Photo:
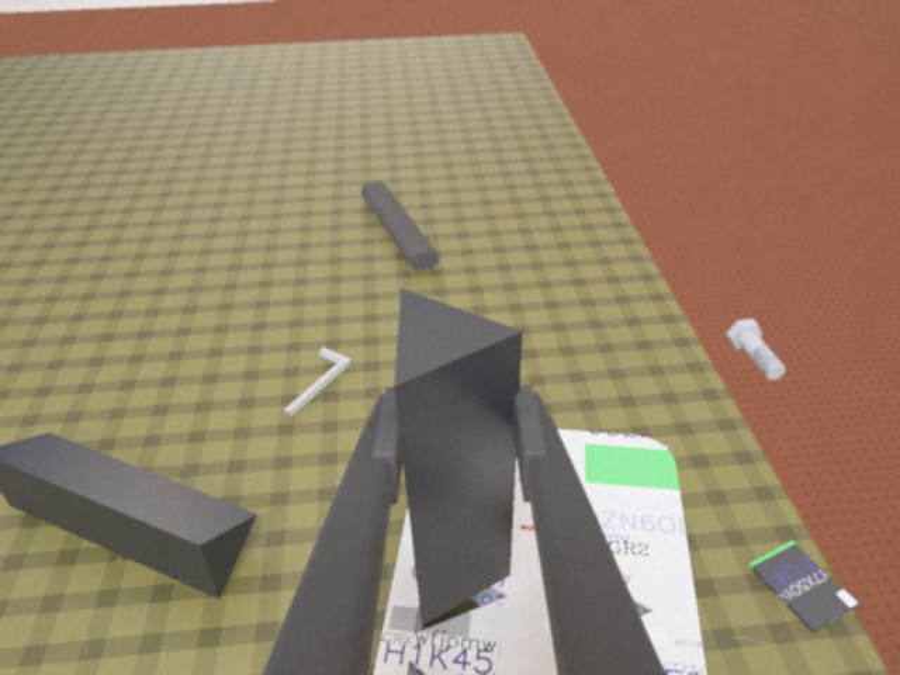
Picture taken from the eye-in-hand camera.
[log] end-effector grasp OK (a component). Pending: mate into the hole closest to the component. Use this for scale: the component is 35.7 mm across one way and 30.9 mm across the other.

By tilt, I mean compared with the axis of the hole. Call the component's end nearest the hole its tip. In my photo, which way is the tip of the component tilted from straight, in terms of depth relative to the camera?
Away from the camera
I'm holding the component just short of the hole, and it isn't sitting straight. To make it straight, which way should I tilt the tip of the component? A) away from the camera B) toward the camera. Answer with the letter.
B
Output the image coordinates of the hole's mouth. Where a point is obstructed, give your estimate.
(450, 590)
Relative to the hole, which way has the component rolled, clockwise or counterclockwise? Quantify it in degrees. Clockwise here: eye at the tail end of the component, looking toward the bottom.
7 degrees counterclockwise
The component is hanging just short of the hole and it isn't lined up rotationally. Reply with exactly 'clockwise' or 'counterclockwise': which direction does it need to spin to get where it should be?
clockwise
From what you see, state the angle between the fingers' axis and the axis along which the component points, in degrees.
68
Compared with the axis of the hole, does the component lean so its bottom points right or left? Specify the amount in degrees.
1 degree right
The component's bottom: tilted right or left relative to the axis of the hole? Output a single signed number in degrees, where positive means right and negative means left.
1
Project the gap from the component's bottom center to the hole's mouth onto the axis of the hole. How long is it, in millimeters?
7 mm
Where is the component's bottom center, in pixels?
(452, 576)
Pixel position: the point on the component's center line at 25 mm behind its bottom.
(450, 537)
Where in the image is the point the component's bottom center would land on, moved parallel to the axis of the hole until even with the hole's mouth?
(452, 587)
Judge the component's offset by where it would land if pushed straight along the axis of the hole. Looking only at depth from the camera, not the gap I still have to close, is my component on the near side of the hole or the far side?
It's on the far side.
